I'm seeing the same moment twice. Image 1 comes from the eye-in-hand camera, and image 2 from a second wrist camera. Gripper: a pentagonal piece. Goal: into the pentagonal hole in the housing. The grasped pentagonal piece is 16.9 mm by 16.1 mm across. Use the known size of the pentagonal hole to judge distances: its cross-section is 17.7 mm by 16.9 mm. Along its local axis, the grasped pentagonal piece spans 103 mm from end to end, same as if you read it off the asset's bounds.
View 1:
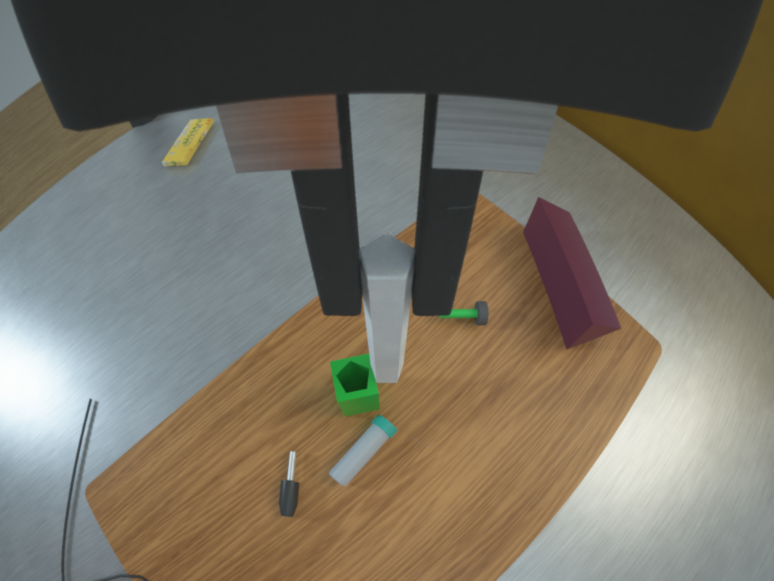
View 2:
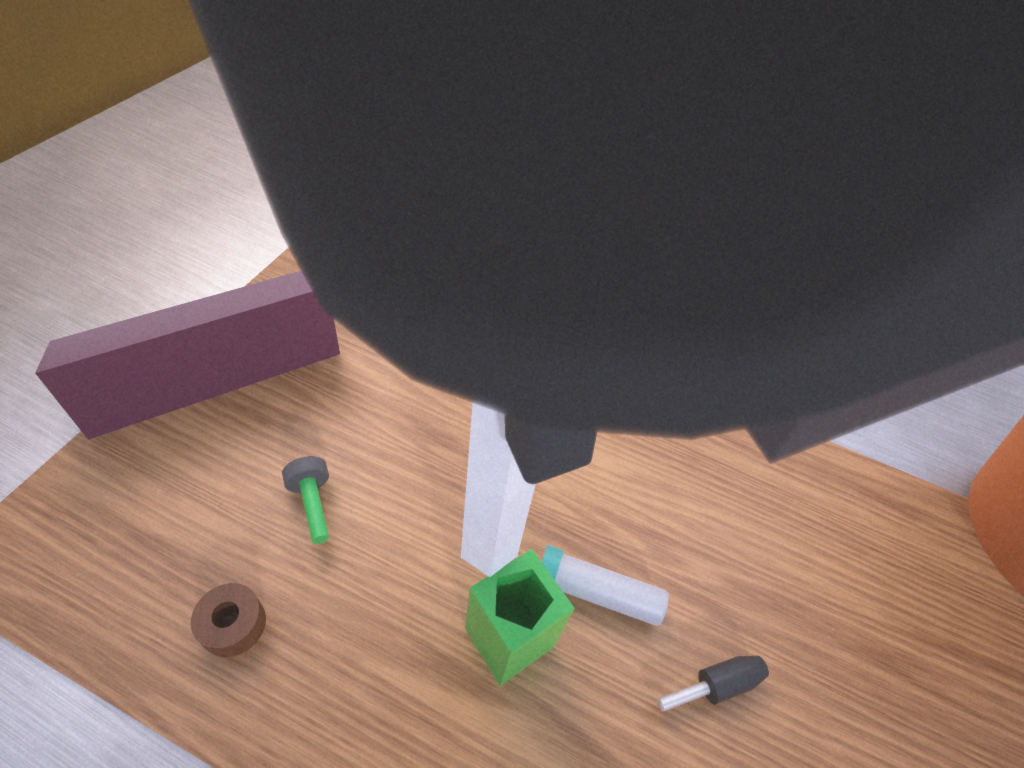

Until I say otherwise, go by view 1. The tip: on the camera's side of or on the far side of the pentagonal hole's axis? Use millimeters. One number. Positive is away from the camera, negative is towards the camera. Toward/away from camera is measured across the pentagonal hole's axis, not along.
1.7

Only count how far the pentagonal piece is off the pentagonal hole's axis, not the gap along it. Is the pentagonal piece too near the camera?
No

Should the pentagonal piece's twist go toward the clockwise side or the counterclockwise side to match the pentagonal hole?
counterclockwise

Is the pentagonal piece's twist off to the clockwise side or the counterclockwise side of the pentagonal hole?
clockwise

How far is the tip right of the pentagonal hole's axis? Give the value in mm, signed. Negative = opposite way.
17.5

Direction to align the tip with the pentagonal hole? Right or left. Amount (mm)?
17.5 mm left
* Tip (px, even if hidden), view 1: (386, 369)
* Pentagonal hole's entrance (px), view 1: (353, 377)
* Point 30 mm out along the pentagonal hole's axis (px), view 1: (348, 357)
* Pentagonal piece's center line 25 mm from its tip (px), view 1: (386, 353)
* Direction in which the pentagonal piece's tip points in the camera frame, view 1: [0.00, 0.49, 0.87]
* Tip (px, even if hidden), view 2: (488, 549)
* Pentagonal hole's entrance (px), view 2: (522, 597)
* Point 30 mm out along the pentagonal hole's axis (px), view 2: (534, 557)
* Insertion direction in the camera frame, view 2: [-0.10, 0.62, 0.78]
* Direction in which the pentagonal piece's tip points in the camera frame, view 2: [-0.10, 0.62, 0.78]
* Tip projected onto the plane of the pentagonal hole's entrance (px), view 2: (488, 549)
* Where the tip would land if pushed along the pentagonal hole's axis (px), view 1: (386, 369)
